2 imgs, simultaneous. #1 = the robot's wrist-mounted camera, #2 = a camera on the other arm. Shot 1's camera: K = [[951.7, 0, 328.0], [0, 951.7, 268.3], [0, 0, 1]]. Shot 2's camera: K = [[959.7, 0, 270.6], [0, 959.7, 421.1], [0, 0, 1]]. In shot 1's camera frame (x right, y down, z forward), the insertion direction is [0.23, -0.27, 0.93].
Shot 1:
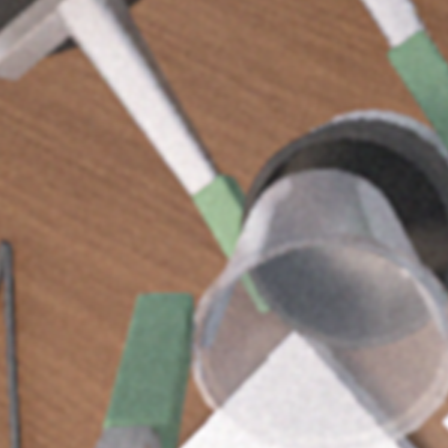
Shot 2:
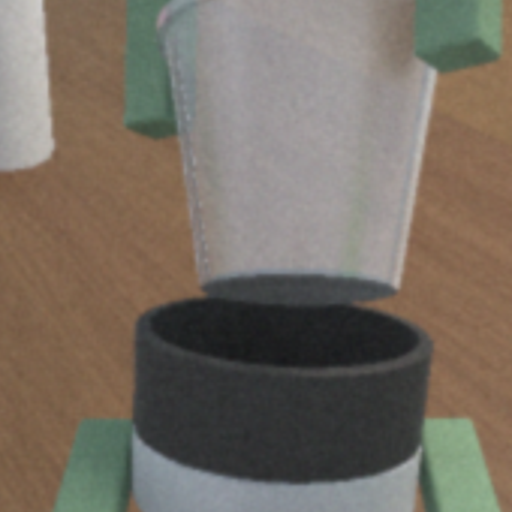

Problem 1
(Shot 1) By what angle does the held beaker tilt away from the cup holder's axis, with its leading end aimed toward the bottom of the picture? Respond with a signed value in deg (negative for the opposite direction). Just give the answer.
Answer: -16.0
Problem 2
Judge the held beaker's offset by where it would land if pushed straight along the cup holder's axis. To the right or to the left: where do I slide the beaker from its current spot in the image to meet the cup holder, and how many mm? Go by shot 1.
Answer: To the right, 3.8 mm
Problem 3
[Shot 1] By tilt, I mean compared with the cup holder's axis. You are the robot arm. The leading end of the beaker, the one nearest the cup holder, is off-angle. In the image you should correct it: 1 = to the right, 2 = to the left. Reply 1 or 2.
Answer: 1
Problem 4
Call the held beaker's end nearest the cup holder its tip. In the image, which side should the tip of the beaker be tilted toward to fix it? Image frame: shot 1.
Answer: Right
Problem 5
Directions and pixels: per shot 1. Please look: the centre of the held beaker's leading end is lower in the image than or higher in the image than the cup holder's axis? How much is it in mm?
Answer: Higher, 2.3 mm
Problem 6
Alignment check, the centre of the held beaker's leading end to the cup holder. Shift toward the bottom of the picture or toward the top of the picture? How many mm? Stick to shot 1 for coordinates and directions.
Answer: Down, 2.3 mm
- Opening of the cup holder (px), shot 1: (348, 241)
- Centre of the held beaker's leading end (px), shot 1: (322, 237)
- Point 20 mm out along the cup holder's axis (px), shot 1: (324, 268)
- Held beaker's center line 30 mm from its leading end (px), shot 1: (325, 326)
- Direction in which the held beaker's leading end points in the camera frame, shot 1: [-0.02, -0.53, 0.85]
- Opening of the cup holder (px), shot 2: (284, 327)
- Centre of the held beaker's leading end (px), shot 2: (298, 291)
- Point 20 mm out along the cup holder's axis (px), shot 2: (292, 197)
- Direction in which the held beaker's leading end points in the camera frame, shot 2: [-0.02, 1.00, -0.02]
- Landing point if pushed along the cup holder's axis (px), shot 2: (295, 335)
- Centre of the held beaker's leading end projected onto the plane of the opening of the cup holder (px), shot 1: (330, 229)
